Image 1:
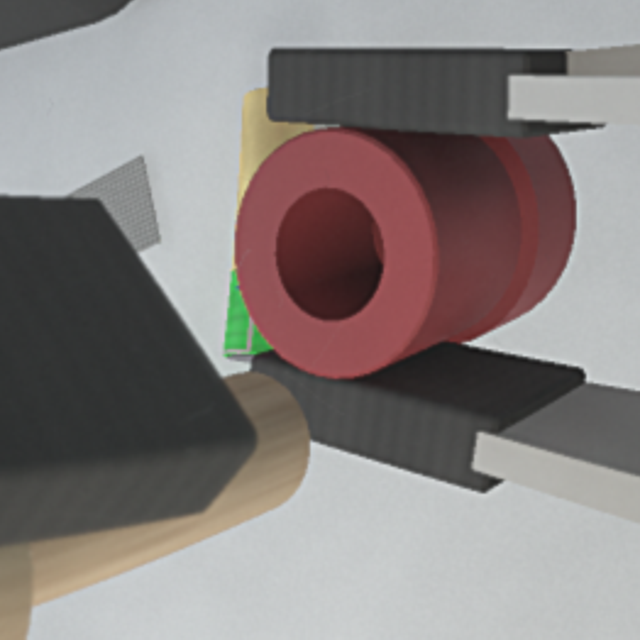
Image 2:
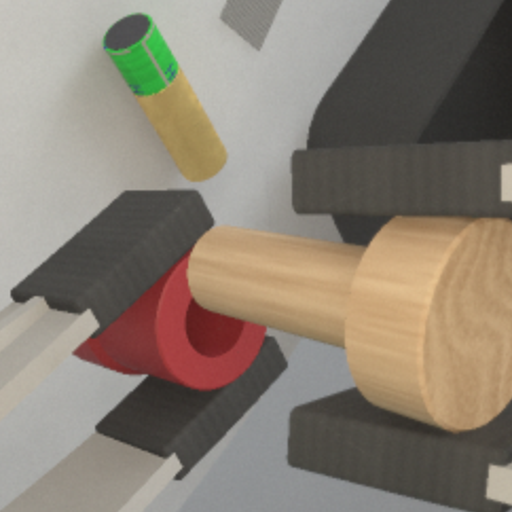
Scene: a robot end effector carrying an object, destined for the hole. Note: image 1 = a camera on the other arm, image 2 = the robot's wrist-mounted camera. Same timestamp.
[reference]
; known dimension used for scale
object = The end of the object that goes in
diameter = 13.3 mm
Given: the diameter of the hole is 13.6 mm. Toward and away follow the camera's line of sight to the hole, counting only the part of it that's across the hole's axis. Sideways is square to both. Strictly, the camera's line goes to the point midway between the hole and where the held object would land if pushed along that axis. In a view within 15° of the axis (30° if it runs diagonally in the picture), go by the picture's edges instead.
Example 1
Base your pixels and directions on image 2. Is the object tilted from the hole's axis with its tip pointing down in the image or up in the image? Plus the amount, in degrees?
up, 3 degrees
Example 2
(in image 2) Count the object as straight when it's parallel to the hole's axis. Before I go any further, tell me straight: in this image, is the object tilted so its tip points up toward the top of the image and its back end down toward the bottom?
Yes
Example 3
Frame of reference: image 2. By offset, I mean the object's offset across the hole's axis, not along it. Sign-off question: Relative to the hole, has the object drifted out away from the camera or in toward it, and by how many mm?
In toward the camera, 13.1 mm
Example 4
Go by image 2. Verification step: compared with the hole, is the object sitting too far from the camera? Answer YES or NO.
NO
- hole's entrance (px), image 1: (328, 254)
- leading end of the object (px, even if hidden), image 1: (258, 439)
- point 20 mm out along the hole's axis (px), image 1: (209, 283)
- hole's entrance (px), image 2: (216, 318)
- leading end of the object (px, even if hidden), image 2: (216, 267)
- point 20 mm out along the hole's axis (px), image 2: (290, 333)
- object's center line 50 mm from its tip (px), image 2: (465, 321)
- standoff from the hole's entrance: 14.4 mm
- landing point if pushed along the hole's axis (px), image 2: (165, 260)
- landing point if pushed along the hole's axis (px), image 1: (339, 405)
